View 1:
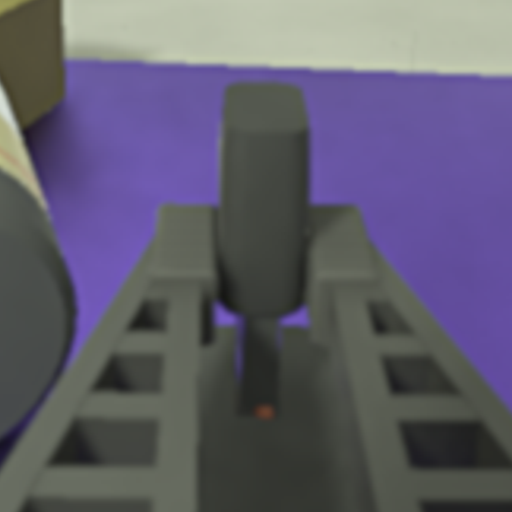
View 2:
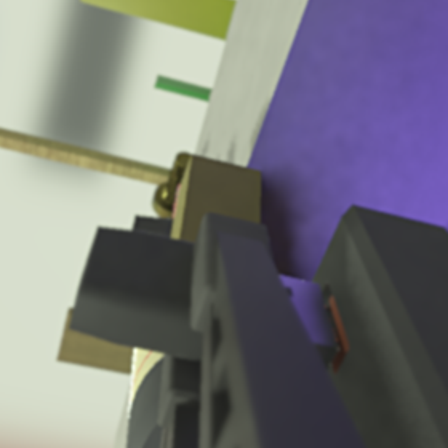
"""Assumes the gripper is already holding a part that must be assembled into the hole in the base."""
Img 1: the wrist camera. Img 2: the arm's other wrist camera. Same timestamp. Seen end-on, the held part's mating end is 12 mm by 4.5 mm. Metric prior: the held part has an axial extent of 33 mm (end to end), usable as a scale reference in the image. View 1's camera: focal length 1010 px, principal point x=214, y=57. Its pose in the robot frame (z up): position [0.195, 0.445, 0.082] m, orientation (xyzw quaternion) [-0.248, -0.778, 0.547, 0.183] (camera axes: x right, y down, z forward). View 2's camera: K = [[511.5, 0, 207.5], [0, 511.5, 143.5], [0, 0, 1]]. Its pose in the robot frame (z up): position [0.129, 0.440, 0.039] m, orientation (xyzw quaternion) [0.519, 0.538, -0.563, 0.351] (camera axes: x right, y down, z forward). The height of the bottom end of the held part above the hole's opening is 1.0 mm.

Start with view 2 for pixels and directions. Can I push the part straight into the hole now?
Yes. It's lined up and straight, so slide it straight in.

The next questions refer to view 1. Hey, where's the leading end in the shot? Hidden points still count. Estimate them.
x=255, y=373

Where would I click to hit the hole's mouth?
x=256, y=380

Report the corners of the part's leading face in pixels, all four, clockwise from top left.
x=234, y=340, x=272, y=341, x=278, y=408, x=236, y=408

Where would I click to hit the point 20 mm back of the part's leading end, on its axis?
x=261, y=216

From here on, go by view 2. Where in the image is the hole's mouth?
x=330, y=325

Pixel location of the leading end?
x=323, y=325

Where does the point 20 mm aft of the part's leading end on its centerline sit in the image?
x=180, y=294

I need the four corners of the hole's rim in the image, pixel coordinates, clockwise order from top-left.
x=327, y=280, x=349, y=348, x=334, y=376, x=315, y=306

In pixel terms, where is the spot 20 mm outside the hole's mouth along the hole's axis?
x=188, y=295

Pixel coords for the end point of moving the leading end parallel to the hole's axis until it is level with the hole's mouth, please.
x=330, y=326

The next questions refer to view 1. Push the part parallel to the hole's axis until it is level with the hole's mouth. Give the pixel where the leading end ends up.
x=255, y=380

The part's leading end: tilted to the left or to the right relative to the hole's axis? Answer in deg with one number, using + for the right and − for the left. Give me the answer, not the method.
0
